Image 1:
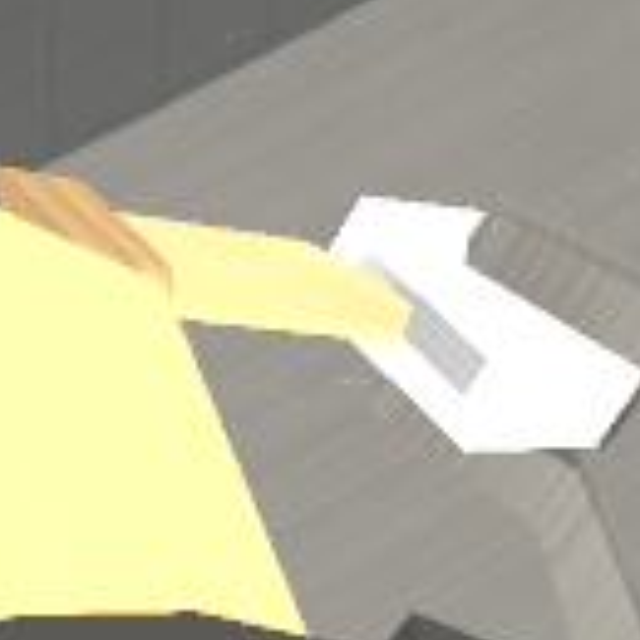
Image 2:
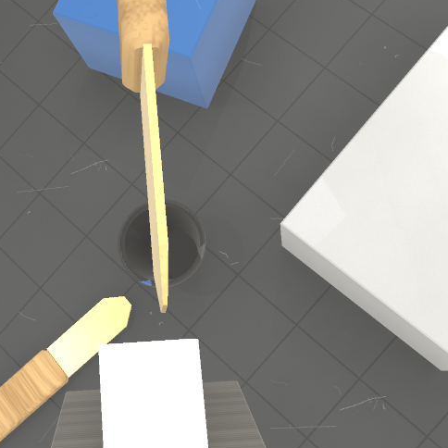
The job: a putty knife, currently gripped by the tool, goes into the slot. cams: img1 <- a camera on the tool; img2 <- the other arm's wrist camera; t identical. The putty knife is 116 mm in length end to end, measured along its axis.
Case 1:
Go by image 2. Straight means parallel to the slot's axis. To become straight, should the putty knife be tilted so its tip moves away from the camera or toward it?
It should be tilted so its tip moves away from the camera.
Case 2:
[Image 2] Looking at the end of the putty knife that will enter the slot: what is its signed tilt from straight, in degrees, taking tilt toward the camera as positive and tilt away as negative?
3°
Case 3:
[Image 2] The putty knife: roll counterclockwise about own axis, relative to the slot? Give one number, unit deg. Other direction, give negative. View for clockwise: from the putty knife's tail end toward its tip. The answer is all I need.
+3
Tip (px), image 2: [164, 309]
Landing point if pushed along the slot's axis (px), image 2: [167, 351]
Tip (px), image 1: [395, 296]
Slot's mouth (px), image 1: [415, 321]
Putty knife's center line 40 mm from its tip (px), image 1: [143, 263]
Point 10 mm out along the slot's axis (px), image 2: [144, 289]
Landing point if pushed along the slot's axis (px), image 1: [429, 299]
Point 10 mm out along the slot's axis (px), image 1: [363, 317]
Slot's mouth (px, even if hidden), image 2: [148, 353]
